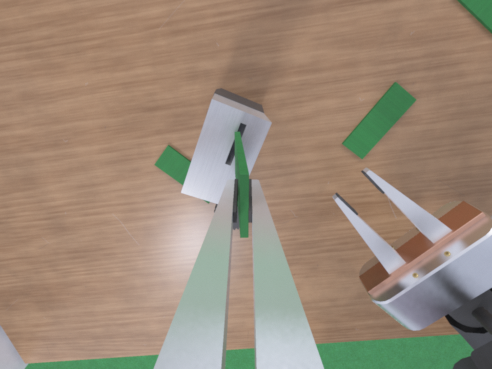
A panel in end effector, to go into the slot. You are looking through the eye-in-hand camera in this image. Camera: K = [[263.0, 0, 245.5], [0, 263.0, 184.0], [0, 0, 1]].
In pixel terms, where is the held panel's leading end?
[237, 153]
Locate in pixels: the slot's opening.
[235, 144]
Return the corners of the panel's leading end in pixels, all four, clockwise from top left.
[234, 131], [239, 131], [240, 173], [235, 173]
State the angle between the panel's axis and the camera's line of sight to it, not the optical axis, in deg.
17°
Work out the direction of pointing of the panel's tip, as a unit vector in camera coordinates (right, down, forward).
[-0.07, -0.39, 0.92]
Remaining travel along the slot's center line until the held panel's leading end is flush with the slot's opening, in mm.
Can't tell exactly at this size: roughly 0 to 20 mm. A closer look would settle it.
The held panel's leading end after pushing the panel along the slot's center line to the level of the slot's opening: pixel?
[237, 153]
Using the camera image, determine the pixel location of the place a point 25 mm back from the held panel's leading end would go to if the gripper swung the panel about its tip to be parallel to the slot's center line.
[238, 163]
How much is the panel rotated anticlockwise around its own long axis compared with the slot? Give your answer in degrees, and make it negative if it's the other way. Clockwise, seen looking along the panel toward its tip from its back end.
21
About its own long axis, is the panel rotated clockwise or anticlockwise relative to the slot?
Anticlockwise
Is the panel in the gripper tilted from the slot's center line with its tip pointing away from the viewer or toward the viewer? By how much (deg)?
0°
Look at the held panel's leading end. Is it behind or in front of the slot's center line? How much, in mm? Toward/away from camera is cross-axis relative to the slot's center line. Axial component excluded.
Behind, 7.1 mm
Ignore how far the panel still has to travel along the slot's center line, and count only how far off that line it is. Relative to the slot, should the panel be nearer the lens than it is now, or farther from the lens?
Nearer
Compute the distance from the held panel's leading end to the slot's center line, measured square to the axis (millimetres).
7.2 mm
